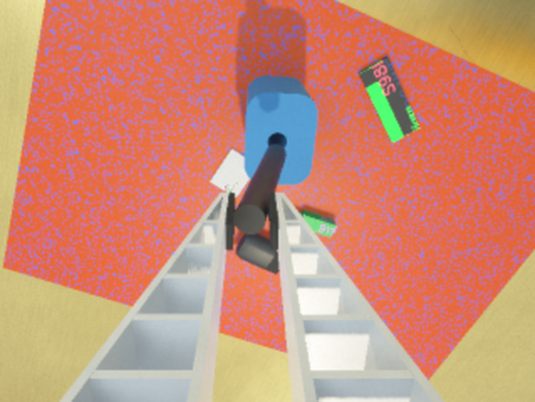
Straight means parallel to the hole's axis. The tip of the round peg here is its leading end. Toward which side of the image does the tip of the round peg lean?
Right
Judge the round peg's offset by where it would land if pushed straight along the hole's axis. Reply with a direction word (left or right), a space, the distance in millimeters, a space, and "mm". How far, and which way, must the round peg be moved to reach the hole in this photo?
right 2 mm
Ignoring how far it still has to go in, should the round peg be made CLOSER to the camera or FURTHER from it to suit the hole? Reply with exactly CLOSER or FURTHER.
FURTHER
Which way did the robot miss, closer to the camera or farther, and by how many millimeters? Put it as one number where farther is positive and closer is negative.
-3 mm
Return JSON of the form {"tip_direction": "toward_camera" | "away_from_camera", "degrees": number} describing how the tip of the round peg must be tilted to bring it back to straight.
{"tip_direction": "toward_camera", "degrees": 4.8}
